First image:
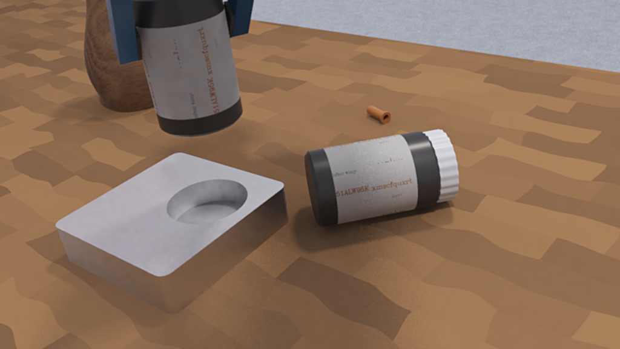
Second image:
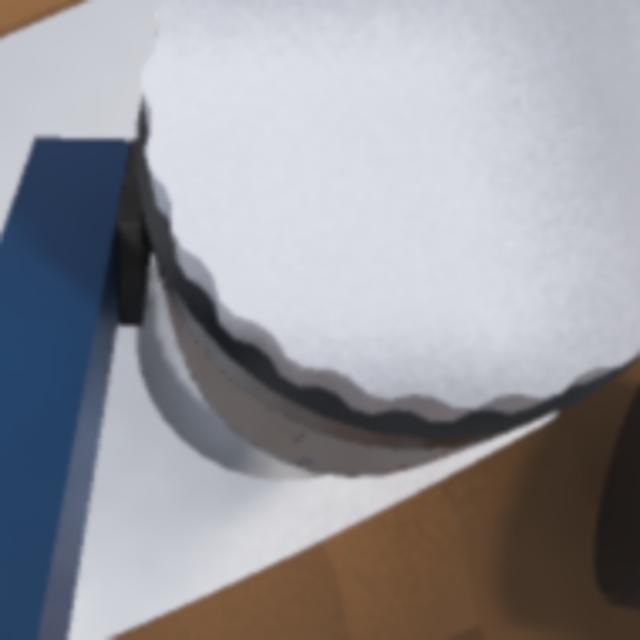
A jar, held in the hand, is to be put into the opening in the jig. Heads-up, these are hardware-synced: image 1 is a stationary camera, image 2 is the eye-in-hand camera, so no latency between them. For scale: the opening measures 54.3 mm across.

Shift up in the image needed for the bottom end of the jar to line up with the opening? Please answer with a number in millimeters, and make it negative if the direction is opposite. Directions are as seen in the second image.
3.4
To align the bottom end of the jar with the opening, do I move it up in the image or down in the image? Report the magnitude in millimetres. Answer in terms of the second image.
3.4 mm up
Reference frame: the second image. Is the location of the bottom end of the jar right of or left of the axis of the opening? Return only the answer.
right
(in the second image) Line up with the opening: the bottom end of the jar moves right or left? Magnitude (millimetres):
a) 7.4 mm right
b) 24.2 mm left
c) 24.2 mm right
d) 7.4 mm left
d
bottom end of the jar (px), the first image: (201, 119)
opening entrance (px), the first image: (207, 200)
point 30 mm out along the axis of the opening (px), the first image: (198, 160)
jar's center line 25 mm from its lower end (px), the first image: (193, 81)
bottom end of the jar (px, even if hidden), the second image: (357, 296)
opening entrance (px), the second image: (287, 332)
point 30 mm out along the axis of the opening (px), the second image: (294, 305)
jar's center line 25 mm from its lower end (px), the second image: (375, 261)
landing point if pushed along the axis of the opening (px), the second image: (328, 350)
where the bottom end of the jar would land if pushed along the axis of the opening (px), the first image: (219, 198)
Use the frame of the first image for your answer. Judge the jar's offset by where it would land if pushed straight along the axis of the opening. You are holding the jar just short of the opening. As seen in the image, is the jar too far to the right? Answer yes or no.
Yes
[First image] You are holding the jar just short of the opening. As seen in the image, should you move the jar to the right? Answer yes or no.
No
